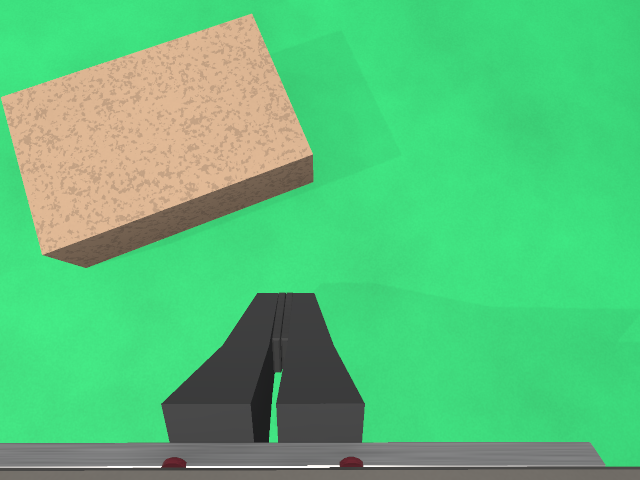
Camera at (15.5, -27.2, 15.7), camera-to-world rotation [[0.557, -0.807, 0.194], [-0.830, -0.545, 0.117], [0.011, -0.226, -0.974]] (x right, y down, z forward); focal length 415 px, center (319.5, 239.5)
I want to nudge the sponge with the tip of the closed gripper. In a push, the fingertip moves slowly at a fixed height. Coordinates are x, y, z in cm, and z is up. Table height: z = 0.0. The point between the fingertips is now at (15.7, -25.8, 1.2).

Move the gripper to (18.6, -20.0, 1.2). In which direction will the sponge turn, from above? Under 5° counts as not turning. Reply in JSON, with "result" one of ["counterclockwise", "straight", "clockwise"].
{"result": "counterclockwise"}

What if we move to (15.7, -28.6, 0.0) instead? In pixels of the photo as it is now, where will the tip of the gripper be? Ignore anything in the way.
(352, 353)
